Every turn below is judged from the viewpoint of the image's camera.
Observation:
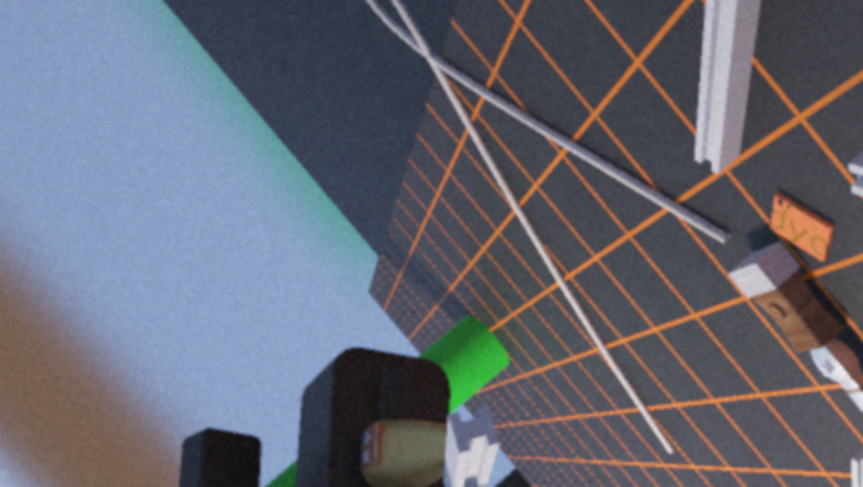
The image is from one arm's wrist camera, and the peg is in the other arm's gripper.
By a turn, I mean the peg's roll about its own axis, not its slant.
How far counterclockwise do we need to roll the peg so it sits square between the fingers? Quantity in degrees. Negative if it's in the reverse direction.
-16

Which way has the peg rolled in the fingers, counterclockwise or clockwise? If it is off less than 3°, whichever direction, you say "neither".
counterclockwise
